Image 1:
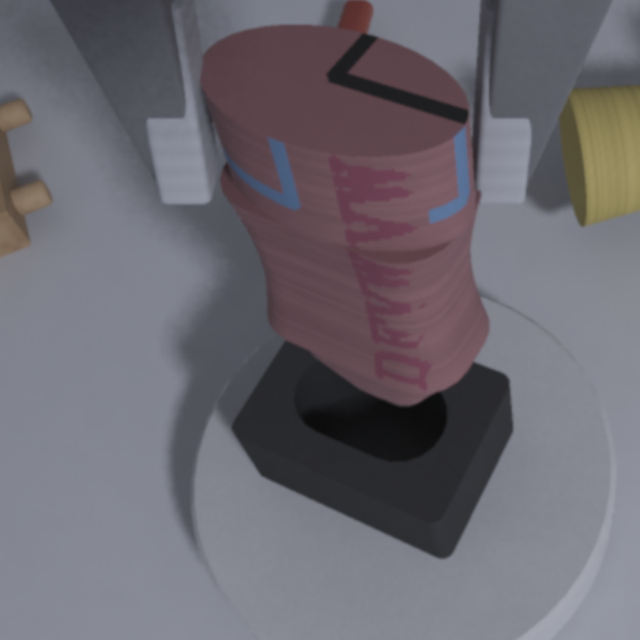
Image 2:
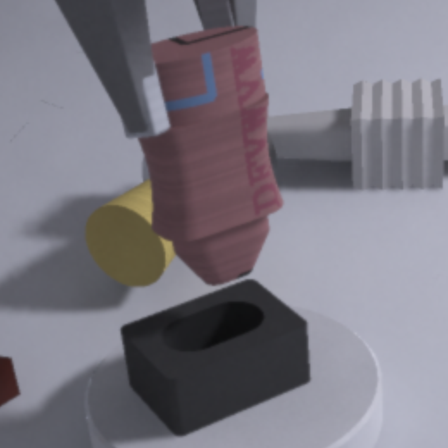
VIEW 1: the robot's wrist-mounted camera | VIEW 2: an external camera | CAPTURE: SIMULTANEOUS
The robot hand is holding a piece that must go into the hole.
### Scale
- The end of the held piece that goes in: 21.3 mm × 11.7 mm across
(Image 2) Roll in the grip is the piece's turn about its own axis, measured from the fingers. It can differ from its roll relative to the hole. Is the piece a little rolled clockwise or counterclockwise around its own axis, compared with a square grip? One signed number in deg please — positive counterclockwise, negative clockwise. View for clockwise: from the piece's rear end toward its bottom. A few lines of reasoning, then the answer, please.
Across its bottom, its midline runs from (205,283) to (250,267)
Square in the fingers, that would run from (214,286) to (241,263)
So it's rolled about 31° clockwise
Answer: -31
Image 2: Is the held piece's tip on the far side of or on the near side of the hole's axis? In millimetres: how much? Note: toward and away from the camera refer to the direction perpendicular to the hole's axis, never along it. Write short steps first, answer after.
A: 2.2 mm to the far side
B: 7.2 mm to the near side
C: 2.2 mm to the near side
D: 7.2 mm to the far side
Image 2: bottom at (228,275), hole at (213,325)
Image 1: bottom at (389,380), hole at (369,404)
Let g be the gap along the axis, d the offset away from image 2's camera, and s the offset to the right in image 2
s ≈ 4.4 mm
In image 2 it looks 10.4 mm out along the axis: 0.84 g + 0.54 d - 0.01 s = 10.4
In image 1 it looks 3.5 mm across the axis (right is positive): 0.95 d + 0.31 s = 3.5
Solving: g = 11.0 mm, d = 2.2 mm
Answer: A
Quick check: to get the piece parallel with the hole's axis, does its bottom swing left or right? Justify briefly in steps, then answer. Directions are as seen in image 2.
Bottom at (228,275)
30 mm back along its center line: (205,142)
If it were straight, that would be at (214,145)
The difference has a component of 8.2 px left
At about 5.02 px/mm, that's 8.2 / 5.02 = 1.6 mm
Its rear end leans asin(1.6 / 30) = 3° that way, so its bottom points right
Answer: left
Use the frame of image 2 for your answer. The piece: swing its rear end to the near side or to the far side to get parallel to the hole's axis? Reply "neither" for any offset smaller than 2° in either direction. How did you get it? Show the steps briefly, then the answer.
If it were straight, the piece would be seen about 59° from end-on
It's seen about 64° from end-on
Its rear end leans 64 - 59 = 5° to the far side, so its bottom points to the near side
Answer: near side
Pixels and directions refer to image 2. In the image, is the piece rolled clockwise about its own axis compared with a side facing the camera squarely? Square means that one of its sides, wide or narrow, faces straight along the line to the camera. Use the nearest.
no
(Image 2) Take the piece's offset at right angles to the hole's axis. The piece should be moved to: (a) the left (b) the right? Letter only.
a
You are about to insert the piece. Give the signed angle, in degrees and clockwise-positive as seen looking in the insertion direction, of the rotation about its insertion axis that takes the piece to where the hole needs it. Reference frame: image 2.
-2°
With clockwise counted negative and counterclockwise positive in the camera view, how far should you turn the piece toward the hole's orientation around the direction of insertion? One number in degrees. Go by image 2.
+2°
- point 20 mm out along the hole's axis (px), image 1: (344,333)
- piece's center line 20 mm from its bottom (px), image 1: (369,286)
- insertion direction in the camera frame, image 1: [0.13, 0.52, 0.84]
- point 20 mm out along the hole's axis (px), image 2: (203,245)
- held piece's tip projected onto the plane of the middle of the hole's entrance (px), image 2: (232,317)
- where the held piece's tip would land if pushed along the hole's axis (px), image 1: (400,416)
